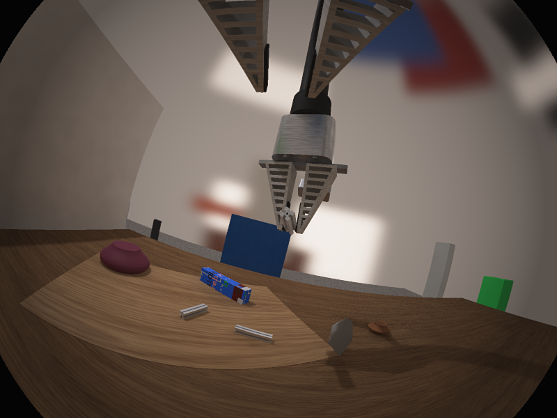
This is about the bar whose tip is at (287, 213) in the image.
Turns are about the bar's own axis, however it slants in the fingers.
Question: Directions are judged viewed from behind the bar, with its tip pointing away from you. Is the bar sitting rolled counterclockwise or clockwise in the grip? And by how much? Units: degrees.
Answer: 27 degrees counterclockwise

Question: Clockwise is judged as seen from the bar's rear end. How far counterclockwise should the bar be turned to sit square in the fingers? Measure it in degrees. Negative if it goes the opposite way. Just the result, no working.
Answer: -27
